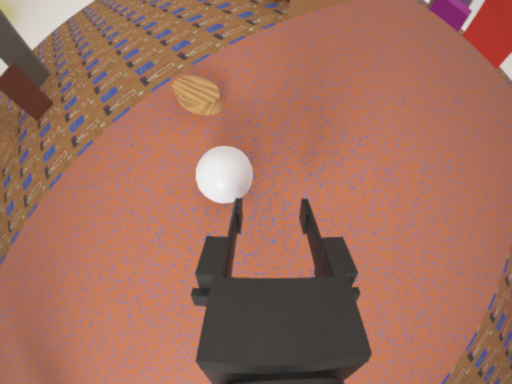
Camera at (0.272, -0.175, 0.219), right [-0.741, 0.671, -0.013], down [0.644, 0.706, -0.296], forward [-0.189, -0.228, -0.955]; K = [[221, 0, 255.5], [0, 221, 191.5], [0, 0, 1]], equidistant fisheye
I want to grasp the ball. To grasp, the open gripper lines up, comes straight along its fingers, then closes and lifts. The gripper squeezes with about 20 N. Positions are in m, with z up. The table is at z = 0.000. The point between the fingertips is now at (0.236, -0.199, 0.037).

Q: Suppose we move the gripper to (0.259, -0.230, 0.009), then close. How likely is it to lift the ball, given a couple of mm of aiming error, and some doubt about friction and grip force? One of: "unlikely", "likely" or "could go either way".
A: unlikely

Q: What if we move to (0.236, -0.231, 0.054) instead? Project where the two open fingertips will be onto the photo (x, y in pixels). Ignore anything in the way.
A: (215, 174) and (275, 174)
